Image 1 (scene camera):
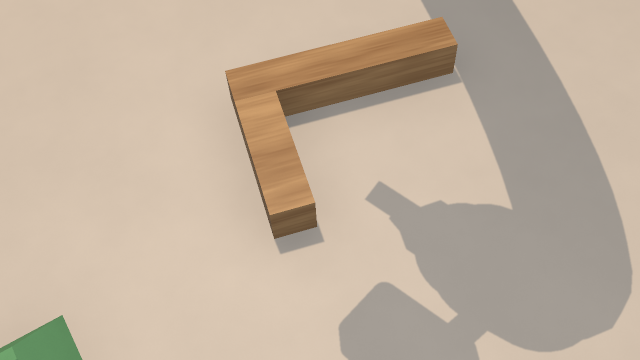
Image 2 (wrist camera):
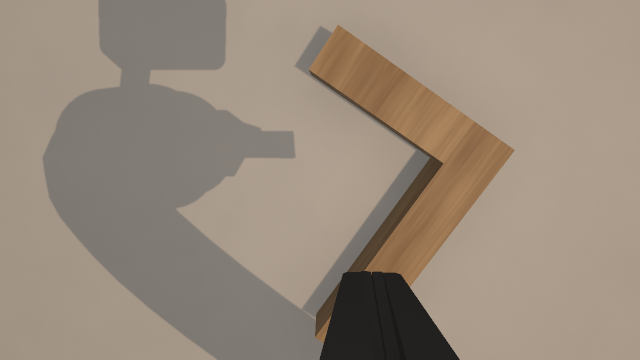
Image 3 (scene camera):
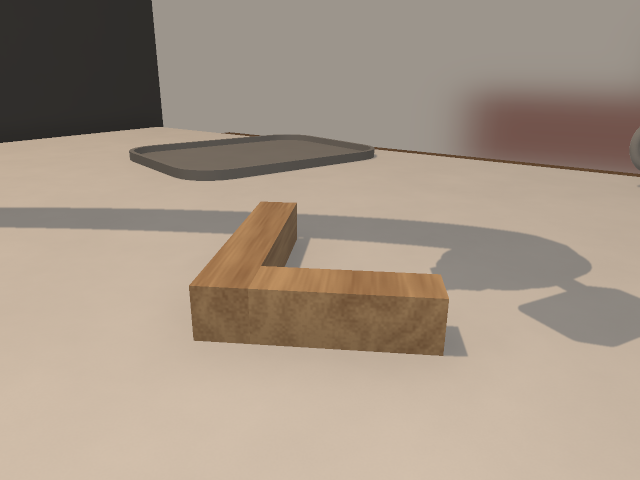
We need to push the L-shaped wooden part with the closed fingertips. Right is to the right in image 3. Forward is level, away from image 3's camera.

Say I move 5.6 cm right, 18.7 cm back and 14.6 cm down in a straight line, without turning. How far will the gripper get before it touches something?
All the way
